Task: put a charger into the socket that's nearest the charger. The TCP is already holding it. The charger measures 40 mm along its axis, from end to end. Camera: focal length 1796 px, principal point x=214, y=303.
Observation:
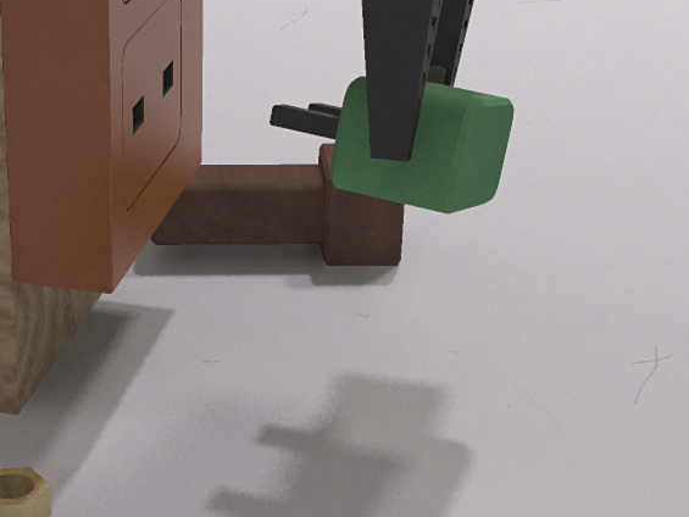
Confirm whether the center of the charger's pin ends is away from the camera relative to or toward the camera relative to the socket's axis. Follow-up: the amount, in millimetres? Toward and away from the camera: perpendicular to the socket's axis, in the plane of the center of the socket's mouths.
2 mm toward

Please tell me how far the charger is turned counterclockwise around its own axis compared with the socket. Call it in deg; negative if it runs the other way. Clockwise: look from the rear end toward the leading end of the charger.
-18

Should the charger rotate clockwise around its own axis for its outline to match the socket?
No

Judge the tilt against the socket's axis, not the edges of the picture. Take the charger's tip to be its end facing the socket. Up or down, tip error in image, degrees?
Up 7°

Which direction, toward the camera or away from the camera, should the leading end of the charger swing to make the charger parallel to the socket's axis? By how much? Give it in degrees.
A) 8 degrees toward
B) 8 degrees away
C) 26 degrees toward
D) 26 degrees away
A

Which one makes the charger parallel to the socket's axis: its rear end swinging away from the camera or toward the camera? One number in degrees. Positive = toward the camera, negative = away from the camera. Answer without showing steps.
-8

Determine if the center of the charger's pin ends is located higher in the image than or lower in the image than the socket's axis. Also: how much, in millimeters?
1 mm lower
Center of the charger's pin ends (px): x=293, y=113
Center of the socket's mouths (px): x=153, y=96
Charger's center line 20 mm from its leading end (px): x=388, y=134
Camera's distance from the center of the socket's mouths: 36.9 cm
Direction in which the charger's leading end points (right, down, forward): [-0.91, -0.24, 0.33]
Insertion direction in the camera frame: [-0.97, -0.12, 0.21]
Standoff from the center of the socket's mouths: 30 mm
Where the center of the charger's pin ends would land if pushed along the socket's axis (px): x=151, y=99
